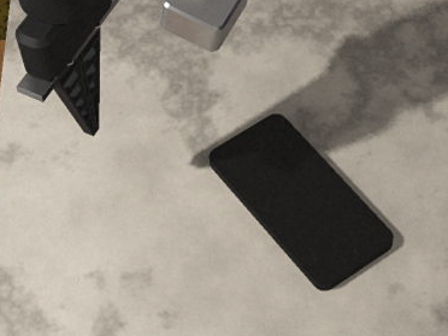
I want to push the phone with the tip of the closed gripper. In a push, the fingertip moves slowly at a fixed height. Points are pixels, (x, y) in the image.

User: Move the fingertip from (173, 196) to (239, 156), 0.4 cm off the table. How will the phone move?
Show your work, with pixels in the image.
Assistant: In the image, it goes mostly right.
The center of mass is at (299, 198).
The push's line passes above the center of mass.
Pushing right, above the center of mass, turns it clockwise.
Answer: It slides, and turns clockwise by about 15° (seen from above).
